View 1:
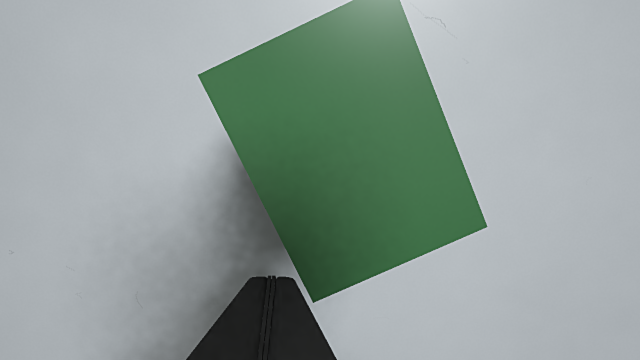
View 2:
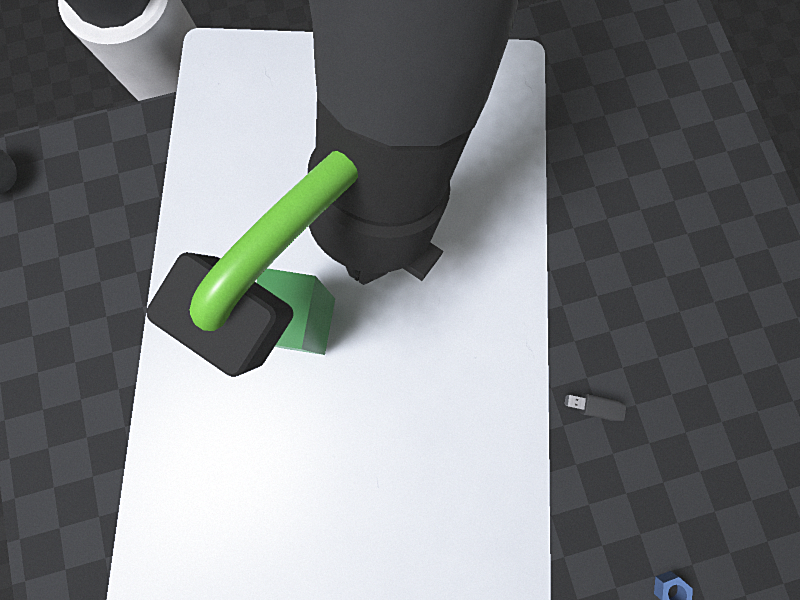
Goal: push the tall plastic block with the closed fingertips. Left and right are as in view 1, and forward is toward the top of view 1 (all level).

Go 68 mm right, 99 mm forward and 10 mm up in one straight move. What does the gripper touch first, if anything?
The tall plastic block
